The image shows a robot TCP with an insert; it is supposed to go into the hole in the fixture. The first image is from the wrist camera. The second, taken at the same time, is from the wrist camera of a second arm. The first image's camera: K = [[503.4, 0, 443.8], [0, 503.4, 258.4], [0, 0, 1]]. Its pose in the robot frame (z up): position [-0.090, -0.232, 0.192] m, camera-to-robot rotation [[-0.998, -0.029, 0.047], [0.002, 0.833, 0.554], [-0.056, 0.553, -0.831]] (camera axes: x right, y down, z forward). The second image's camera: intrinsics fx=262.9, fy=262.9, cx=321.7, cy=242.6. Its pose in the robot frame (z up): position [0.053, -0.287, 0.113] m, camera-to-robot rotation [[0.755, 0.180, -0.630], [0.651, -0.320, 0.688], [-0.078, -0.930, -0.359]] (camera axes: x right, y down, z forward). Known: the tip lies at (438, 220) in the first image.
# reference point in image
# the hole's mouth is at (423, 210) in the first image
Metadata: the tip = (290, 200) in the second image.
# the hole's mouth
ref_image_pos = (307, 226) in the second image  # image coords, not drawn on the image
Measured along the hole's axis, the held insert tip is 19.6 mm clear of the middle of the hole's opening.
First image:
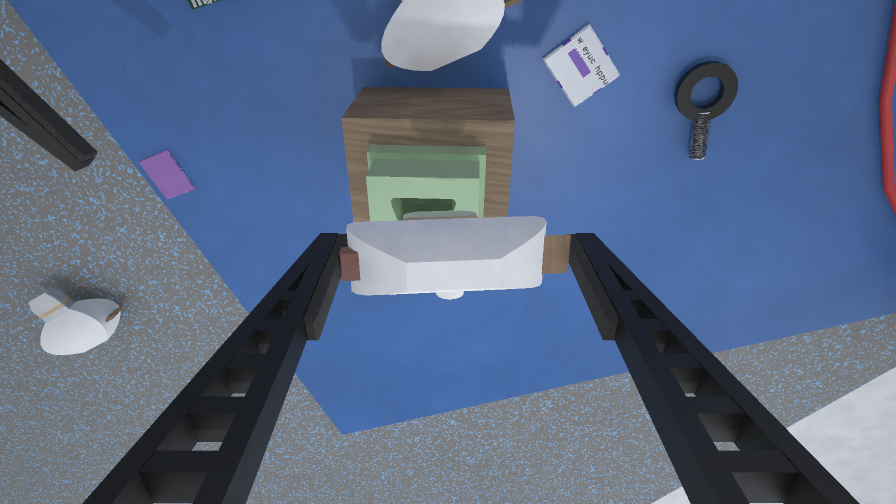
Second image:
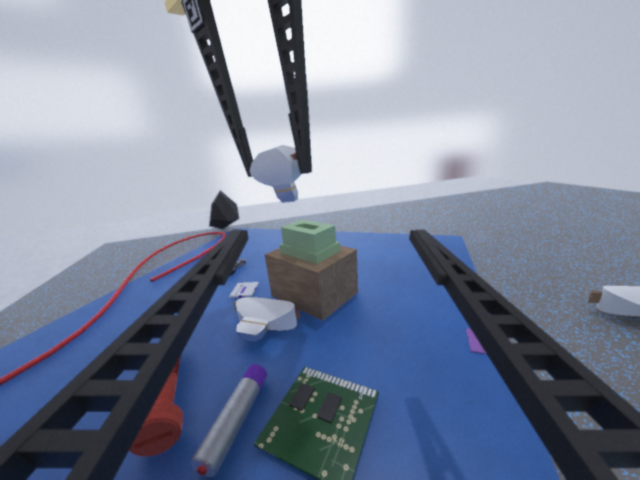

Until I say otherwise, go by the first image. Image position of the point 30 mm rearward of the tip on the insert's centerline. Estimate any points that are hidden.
(450, 264)

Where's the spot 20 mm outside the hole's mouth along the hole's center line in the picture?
(416, 245)

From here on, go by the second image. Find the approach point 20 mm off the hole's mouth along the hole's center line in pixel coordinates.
(304, 198)

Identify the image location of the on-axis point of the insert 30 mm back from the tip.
(273, 157)

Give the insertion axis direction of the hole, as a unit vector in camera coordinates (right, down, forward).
[0.08, 0.93, 0.36]

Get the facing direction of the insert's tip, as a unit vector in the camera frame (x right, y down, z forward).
[0.32, 0.86, 0.39]

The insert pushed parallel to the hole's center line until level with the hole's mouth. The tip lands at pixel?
(293, 228)

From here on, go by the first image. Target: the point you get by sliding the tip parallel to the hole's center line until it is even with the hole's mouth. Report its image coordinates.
(443, 188)

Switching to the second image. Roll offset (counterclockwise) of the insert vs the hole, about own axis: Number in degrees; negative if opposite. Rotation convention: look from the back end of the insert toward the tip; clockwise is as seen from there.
0

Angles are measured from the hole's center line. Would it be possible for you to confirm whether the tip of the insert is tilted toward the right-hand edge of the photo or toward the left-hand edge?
It is tilted toward the right-hand edge.

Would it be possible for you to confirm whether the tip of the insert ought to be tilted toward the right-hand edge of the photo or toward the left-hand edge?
It ought to be tilted toward the left-hand edge.

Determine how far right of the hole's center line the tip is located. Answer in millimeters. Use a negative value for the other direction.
-10

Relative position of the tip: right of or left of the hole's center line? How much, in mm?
Left, 10 mm

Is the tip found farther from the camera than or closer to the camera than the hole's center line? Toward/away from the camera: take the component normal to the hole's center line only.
Closer

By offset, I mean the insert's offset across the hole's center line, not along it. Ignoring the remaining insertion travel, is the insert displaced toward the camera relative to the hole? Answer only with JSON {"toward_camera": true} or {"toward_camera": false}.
{"toward_camera": true}

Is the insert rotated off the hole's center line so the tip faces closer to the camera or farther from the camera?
Farther

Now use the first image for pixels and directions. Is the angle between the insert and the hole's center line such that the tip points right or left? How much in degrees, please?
Left, 7 deg

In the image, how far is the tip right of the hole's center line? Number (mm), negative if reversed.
5

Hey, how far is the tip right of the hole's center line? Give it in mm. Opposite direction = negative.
5
